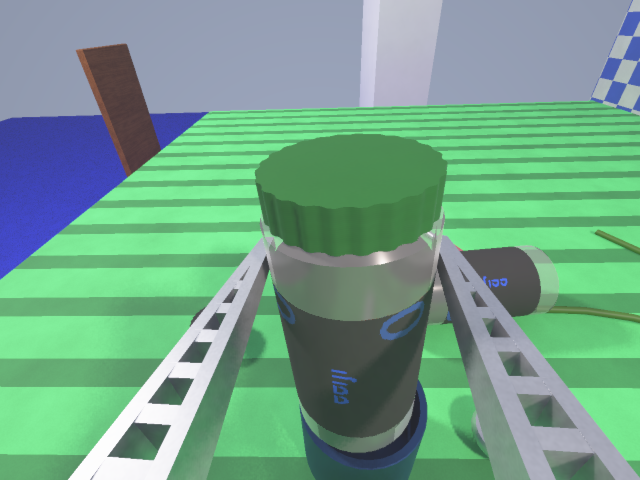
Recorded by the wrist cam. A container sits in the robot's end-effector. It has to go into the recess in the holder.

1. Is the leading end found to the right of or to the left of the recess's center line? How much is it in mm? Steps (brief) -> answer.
Leading end at (355, 391), recess at (362, 396)
Gap along the axis ≈ 4.8 mm
Pushed straight in, it lands at (354, 397)
Its miss has a component of 7.3 px to the left
Scale that way ≈ 2.18 px/mm
Offset = 7.3 / 2.18 = 3.3 mm
Final answer: 3.3 mm left
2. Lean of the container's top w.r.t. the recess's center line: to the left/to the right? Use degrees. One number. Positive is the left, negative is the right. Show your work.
Leading end at (355, 391)
50 mm back along its center line: (352, 317)
If it were straight, that would be at (359, 317)
The difference has a component of 6.7 px to the left
At about 2.75 px/mm, that's 6.7 / 2.75 = 2.4 mm
Its top leans asin(2.4 / 50) = 3° that way, so its leading end points to the right
Final answer: 3
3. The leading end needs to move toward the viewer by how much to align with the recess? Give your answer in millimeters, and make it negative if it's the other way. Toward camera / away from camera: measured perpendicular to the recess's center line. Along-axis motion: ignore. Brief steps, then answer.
Leading end at (355, 391), recess at (362, 396)
Gap along the axis ≈ 4.8 mm
Pushed straight in, it lands at (354, 397)
Its miss has a component of 2.5 px toward the viewer
Scale that way ≈ 2.08 px/mm
Offset = 2.5 / 2.08 = 1.2 mm
Final answer: -1.2
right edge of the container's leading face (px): (408, 398)
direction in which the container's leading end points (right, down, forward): [0.08, 0.82, 0.57]
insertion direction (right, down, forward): [0.03, 0.82, 0.57]
